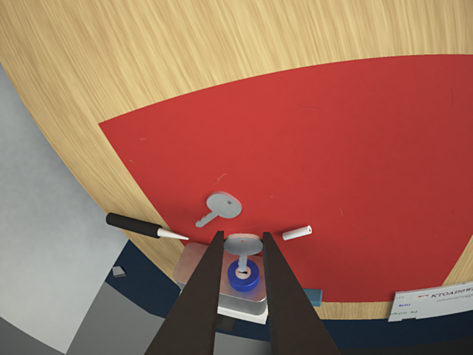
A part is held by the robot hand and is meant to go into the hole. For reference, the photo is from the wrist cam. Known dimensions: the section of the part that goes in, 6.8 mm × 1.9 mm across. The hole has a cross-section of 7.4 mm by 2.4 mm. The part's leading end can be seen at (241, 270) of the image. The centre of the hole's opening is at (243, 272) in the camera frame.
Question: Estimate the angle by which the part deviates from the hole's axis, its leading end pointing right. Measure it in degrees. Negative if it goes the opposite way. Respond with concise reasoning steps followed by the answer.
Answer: Leading end at (241, 270)
50 mm back along its center line: (243, 243)
If it were straight, that would be at (237, 238)
The difference has a component of 5.4 px right
At about 1.5 px/mm, that's 5.4 / 1.5 = 3.6 mm
Its rear end leans asin(3.6 / 50) = 4° that way, so its leading end points left
Answer: -4
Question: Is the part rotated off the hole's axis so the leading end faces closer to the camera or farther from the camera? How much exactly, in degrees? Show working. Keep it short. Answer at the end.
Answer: If it were straight, the part would be seen about 27° from end-on
It's seen about 22° from end-on
Its rear end leans 27 - 22 = 5° closer to the camera, so its leading end points farther from the camera
Answer: 5° farther
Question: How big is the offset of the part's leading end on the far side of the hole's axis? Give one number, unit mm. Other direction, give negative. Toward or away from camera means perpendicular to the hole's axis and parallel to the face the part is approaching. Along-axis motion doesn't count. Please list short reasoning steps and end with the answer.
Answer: Leading end at (241, 270), hole at (243, 272)
Gap along the axis ≈ 1.4 mm
Pushed straight in, it lands at (241, 271)
Its miss has a component of 0.6 px farther from the camera
Scale that way ≈ 1.05 px/mm
Offset = 0.6 / 1.05 = 0.6 mm
Answer: +0.6
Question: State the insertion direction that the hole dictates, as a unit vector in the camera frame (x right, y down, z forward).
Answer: [0.07, 0.74, 0.67]
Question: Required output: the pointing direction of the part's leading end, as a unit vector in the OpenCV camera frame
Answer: [-0.01, 0.68, 0.73]
